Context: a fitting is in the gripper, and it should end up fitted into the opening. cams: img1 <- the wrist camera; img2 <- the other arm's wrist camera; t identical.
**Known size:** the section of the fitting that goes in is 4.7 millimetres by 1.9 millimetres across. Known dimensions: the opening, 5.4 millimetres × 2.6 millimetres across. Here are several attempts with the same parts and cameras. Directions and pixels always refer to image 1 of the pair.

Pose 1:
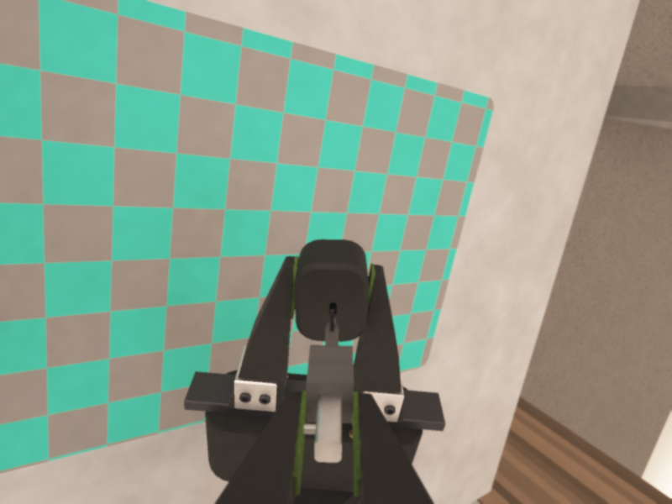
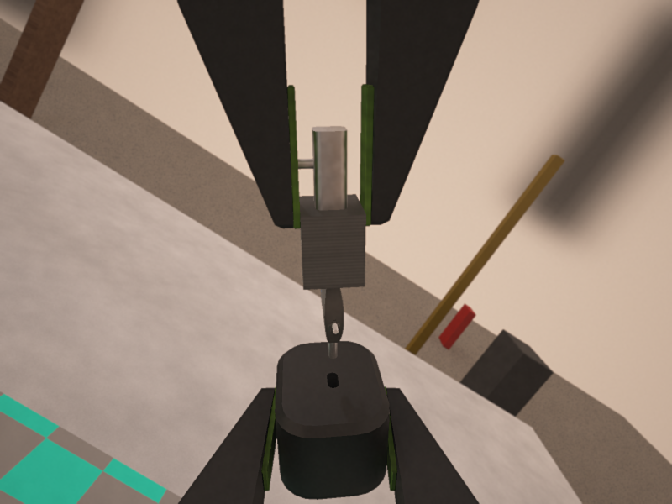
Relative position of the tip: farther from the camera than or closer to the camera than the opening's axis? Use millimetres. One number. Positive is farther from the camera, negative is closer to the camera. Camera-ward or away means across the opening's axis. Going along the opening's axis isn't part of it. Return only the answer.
0.0

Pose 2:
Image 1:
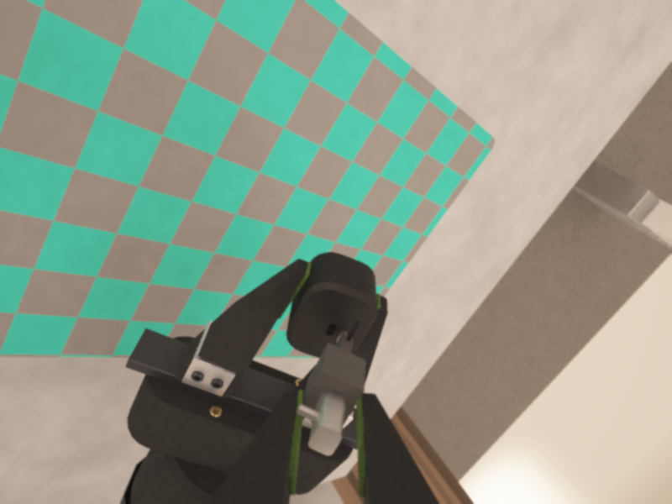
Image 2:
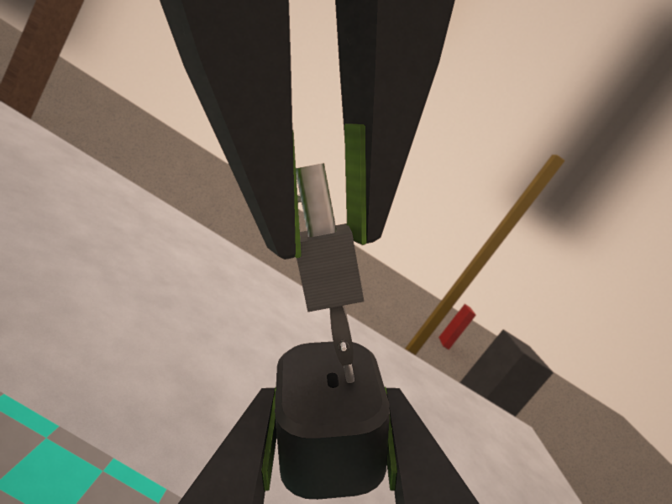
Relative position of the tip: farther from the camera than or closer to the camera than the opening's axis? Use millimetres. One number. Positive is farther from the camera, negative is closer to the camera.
2.0

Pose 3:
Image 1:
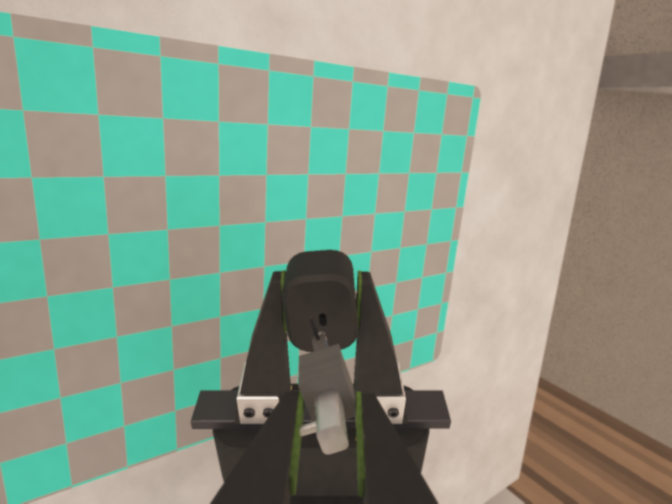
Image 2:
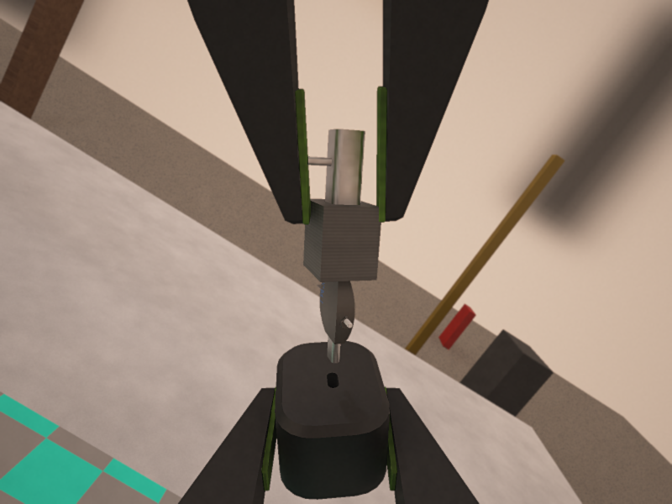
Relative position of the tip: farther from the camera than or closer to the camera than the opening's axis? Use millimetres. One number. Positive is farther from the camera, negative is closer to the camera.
1.7

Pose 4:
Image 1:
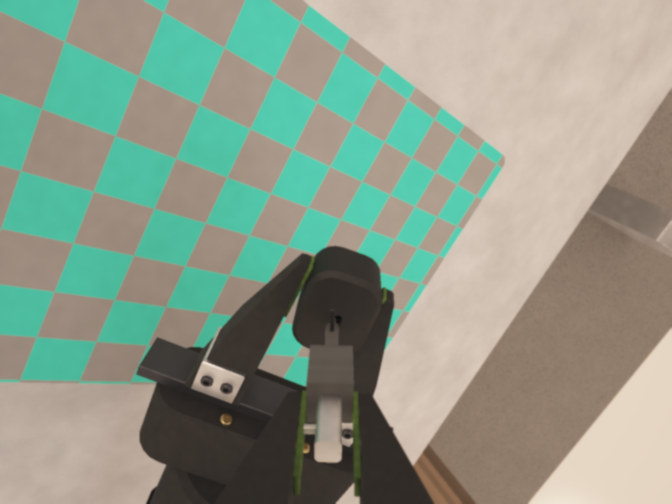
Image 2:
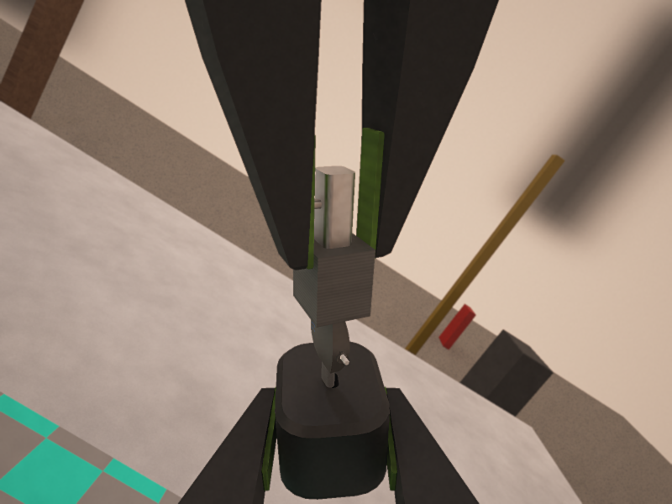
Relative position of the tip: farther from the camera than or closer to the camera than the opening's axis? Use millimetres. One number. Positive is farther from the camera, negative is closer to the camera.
0.3
